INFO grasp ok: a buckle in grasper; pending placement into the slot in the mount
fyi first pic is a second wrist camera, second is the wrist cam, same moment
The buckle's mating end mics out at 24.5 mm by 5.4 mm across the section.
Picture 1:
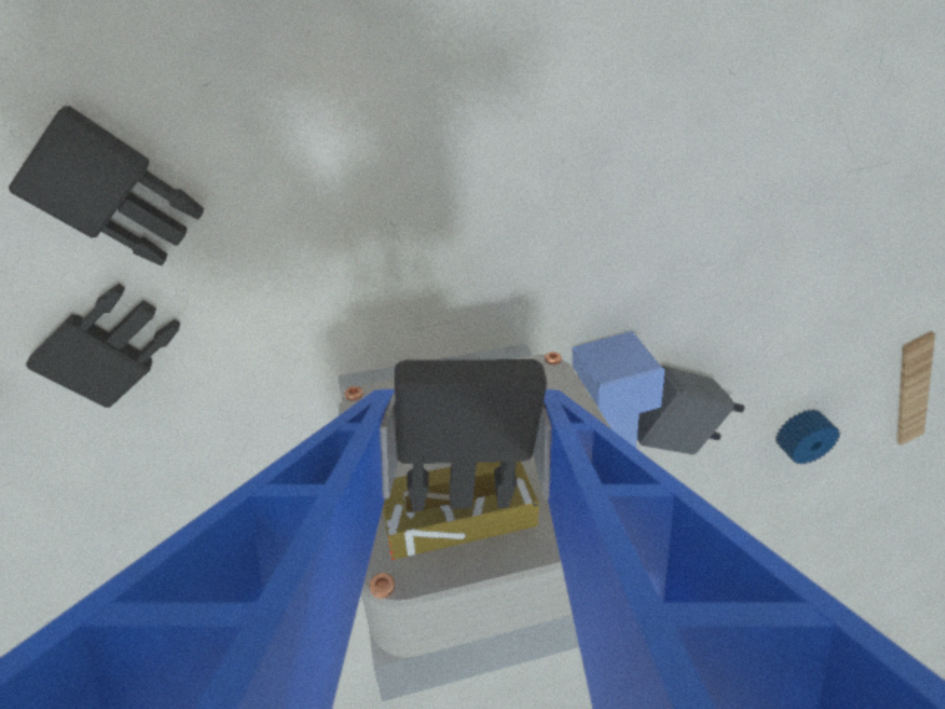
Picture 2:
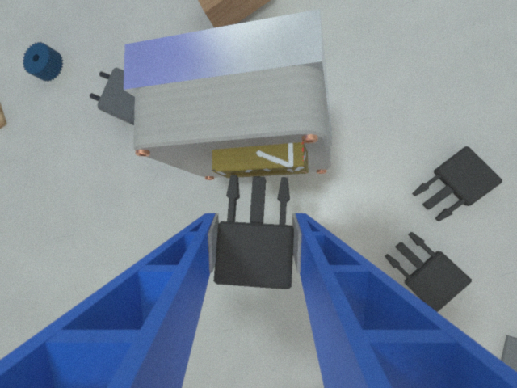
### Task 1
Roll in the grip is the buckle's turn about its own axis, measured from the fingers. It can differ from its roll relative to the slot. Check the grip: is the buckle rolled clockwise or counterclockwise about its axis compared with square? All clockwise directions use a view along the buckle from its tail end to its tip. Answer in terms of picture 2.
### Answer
counterclockwise
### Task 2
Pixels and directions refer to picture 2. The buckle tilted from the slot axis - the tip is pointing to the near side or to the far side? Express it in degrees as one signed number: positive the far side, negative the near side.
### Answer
3.7
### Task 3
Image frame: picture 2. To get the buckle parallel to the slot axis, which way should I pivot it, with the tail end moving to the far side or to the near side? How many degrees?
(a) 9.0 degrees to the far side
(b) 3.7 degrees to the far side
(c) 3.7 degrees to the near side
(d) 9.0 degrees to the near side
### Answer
b
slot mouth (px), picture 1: [457, 491]
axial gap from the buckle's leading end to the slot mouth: 2.7 mm
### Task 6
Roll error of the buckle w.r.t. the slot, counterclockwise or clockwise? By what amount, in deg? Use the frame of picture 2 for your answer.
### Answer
9.8 degrees clockwise
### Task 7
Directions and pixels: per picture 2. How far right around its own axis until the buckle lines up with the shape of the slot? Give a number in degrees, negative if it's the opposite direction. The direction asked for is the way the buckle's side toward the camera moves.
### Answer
-9.8
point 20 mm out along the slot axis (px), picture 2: [262, 222]
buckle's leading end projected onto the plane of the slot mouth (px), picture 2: [259, 170]
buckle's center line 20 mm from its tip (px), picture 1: [465, 443]
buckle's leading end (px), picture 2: [259, 177]
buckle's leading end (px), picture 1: [460, 499]
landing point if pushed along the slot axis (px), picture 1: [460, 507]
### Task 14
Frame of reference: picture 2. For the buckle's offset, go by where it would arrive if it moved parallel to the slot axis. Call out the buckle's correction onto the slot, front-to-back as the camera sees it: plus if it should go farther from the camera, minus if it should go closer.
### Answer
+4.8 mm
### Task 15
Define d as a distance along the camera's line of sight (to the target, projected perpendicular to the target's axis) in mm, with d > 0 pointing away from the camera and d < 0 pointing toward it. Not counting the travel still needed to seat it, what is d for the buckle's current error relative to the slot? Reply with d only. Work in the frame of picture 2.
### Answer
-4.8
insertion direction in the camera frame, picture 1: [0.02, 0.79, 0.61]
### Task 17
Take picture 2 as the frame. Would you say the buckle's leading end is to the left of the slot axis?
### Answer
yes
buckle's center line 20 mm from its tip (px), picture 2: [256, 229]
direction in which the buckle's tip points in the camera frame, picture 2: [0.06, -0.98, 0.17]
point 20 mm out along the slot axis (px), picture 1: [454, 432]
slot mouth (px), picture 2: [261, 172]
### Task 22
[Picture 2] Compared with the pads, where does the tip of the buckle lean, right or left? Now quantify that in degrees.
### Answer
3.6 degrees right
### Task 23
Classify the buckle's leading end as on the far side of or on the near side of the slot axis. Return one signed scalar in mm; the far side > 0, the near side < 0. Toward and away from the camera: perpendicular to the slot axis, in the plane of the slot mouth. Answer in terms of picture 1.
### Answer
-4.8
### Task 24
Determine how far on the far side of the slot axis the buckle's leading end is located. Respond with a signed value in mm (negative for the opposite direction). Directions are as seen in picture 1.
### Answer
-4.8
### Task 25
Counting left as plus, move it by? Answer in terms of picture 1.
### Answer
0.7 mm
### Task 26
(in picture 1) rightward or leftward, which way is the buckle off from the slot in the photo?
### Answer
rightward
